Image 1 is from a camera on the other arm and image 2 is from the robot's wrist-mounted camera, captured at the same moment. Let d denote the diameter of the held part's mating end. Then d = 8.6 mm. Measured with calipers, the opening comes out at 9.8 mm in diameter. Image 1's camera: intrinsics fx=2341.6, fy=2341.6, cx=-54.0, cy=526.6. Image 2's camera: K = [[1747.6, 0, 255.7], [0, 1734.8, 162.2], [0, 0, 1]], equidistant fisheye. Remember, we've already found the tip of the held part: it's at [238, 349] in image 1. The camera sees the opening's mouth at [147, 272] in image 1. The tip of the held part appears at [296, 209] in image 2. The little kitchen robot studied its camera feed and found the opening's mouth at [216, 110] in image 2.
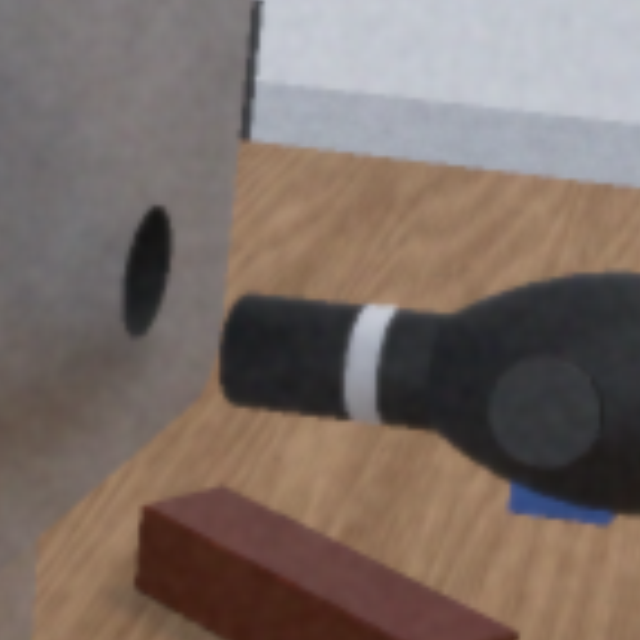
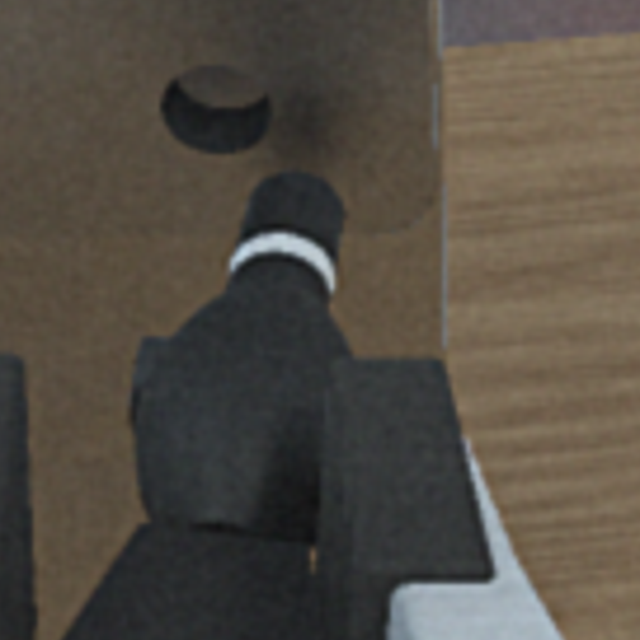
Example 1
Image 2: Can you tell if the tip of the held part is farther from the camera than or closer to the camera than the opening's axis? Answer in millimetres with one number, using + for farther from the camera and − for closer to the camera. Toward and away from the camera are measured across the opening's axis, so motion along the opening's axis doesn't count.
+5.5
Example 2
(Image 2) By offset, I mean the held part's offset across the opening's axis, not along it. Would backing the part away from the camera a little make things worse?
Yes
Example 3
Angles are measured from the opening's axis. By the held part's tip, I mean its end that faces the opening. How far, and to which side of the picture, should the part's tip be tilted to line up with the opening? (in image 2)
3° to the left
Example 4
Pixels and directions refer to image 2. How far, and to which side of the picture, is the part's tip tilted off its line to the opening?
3° to the right
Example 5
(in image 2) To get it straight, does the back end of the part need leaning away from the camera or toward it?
Away from the camera
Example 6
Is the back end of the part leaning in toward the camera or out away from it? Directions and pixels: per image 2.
toward
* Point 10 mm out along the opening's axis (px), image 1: [280, 295]
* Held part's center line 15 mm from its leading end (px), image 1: [434, 372]
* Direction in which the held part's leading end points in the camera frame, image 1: [-0.88, -0.14, 0.45]
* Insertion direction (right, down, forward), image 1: [-0.90, -0.21, 0.38]
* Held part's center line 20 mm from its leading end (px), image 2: [266, 354]
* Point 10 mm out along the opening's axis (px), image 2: [203, 181]
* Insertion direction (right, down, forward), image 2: [0.09, -0.61, 0.78]
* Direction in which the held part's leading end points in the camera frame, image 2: [0.14, -0.54, 0.83]
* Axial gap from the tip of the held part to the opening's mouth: 5.2 mm
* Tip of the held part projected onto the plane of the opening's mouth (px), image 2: [300, 172]
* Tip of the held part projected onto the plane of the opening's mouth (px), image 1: [173, 337]
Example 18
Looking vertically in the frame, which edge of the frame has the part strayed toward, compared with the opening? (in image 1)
The bottom edge
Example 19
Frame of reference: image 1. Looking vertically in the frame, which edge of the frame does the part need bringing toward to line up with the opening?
The top edge
